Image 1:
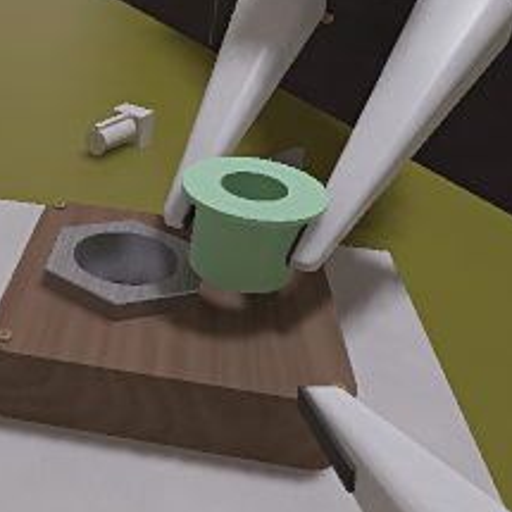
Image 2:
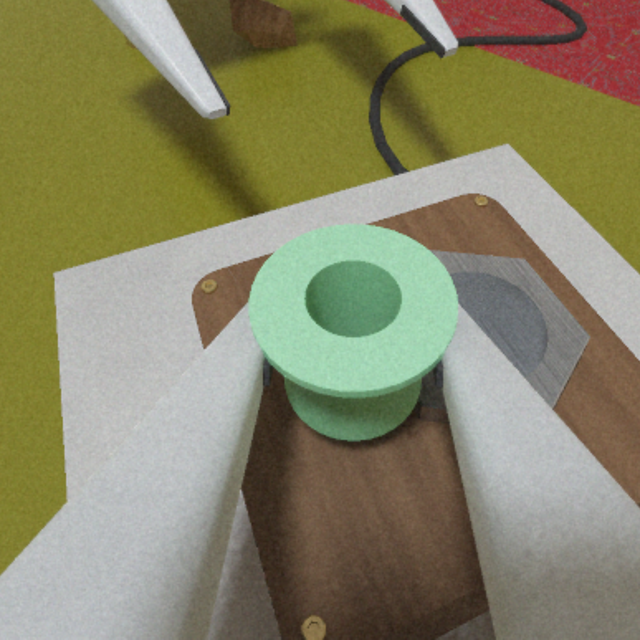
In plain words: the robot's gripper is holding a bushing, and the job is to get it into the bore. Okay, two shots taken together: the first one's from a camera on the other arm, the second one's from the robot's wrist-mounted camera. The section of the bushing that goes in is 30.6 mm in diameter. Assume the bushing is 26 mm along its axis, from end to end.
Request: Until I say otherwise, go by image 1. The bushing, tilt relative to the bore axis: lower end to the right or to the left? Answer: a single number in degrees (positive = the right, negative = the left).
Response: 1
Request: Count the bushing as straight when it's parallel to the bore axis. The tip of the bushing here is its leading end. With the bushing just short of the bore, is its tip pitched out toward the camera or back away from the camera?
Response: Back away from the camera
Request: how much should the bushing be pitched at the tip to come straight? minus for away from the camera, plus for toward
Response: +2°
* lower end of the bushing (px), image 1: (239, 264)
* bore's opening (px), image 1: (126, 256)
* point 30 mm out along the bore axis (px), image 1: (136, 167)
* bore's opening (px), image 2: (479, 323)
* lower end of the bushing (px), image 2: (352, 374)
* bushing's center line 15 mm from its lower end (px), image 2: (353, 332)
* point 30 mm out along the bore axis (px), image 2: (497, 239)
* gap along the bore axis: 2.0 mm
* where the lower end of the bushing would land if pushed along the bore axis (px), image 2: (352, 378)
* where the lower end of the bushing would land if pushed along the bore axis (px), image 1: (238, 270)
